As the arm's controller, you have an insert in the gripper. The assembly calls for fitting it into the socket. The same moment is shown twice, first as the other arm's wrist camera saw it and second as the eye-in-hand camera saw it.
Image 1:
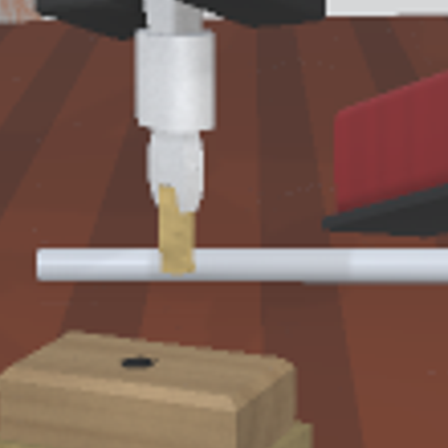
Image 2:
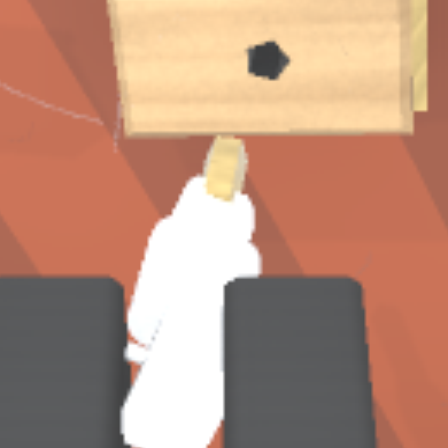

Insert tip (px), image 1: [177, 270]
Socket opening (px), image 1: [138, 362]
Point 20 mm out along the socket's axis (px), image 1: [135, 202]
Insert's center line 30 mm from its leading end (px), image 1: [174, 19]
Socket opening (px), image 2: [267, 60]
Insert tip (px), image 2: [228, 151]
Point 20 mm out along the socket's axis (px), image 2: [247, 159]
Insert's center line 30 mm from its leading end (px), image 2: [184, 341]
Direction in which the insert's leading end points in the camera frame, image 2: [0.13, -0.50, 0.86]
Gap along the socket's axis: 10.8 mm
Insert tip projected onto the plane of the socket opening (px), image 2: [239, 99]
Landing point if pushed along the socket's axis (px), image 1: [177, 355]

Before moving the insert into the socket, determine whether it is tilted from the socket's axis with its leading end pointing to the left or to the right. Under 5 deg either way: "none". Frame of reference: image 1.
none

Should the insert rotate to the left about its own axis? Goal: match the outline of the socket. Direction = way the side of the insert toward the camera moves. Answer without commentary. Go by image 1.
No

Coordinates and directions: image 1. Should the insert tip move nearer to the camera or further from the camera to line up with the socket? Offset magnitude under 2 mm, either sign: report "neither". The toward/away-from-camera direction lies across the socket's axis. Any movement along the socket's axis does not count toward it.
Nearer

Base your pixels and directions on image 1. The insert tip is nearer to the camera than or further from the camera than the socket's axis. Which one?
Further
